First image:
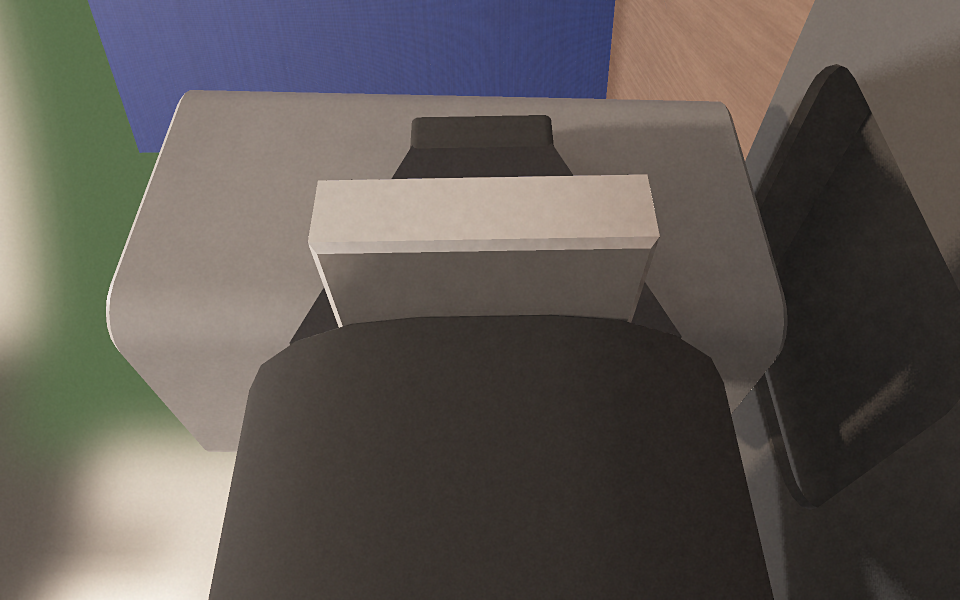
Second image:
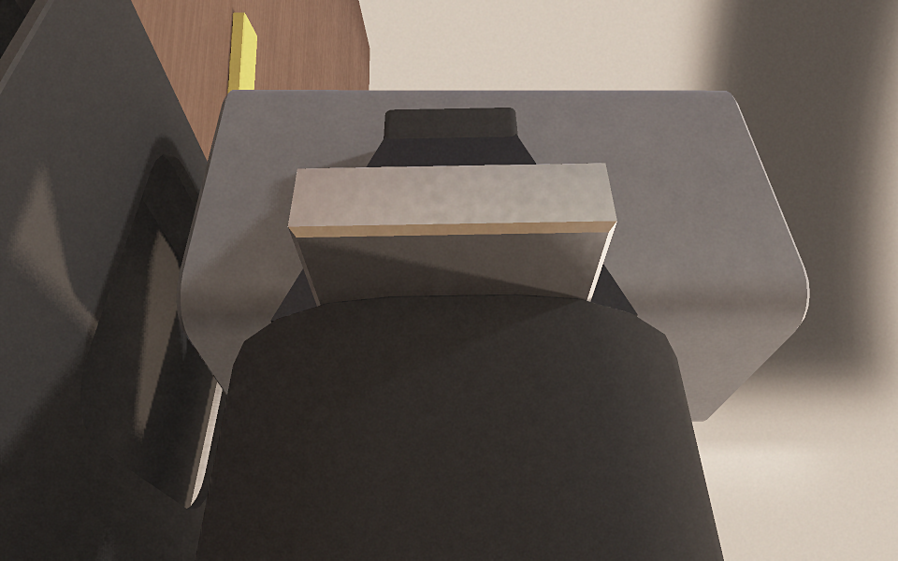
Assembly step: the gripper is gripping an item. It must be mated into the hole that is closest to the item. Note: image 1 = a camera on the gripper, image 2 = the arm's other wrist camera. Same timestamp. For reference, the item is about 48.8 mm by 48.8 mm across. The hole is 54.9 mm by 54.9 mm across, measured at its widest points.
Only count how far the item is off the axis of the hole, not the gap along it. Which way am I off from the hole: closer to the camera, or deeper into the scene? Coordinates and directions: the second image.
Closer to the camera.
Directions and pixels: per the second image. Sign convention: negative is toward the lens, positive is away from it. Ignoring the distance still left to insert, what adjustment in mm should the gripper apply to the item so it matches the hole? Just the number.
4
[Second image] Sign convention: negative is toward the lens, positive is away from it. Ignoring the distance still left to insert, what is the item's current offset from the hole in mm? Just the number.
-4
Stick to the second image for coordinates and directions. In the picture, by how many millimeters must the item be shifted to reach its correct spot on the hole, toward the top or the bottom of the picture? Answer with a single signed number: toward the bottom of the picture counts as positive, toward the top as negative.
+13 mm
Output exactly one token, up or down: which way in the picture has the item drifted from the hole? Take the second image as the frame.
up
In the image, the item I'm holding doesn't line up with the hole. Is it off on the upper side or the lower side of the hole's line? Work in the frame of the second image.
upper
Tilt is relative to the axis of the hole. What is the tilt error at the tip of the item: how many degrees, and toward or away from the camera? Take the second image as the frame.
2° toward the camera
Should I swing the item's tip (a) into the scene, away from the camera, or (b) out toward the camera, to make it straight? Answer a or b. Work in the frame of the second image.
a
